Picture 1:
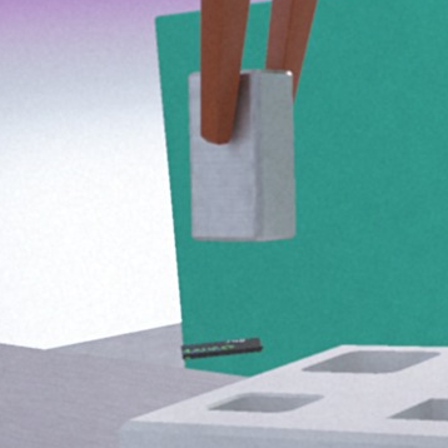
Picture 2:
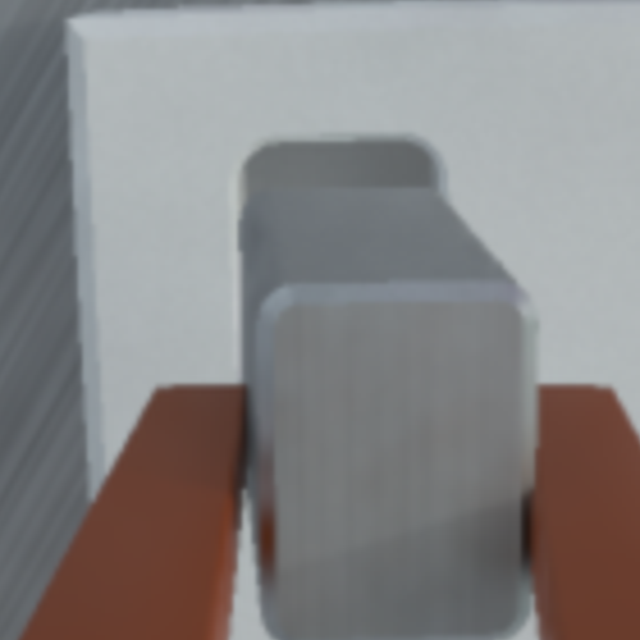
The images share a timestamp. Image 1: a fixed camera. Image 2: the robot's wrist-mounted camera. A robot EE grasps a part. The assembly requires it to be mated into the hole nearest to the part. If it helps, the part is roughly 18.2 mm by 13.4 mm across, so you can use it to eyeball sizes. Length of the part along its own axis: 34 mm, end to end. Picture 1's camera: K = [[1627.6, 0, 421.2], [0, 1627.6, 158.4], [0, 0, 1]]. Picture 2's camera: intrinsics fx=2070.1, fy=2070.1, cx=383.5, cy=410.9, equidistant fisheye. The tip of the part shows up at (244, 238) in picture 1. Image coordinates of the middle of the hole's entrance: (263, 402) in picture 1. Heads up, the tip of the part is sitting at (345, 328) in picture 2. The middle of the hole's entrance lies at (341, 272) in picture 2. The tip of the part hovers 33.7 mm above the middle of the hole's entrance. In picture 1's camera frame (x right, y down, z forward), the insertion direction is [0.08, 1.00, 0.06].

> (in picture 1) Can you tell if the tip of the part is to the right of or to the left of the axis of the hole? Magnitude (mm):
1.2 mm left
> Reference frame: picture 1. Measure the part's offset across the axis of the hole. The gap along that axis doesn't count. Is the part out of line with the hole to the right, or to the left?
left
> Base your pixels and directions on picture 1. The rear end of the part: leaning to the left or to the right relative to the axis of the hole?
Right
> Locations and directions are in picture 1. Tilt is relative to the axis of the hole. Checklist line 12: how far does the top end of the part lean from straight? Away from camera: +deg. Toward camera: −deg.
2.2°
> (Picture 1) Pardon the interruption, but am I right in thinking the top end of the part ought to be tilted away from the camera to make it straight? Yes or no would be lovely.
No
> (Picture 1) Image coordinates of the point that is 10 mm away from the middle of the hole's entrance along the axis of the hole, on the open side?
(259, 353)
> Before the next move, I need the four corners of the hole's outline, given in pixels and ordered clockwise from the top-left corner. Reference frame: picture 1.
(199, 409), (245, 392), (327, 395), (283, 412)
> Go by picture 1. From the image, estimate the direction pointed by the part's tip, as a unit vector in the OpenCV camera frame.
[0.02, 1.00, 0.01]
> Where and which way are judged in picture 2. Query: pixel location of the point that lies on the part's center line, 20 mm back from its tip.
(372, 403)
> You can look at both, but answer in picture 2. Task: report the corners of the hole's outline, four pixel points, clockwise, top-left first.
(236, 145), (439, 139), (444, 396), (245, 402)
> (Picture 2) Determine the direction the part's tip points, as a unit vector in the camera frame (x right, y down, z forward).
[-0.09, -0.24, 0.97]
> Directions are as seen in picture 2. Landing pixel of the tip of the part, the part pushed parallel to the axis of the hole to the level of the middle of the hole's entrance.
(341, 252)
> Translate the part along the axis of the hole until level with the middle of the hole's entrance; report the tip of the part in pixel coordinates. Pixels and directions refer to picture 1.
(257, 401)
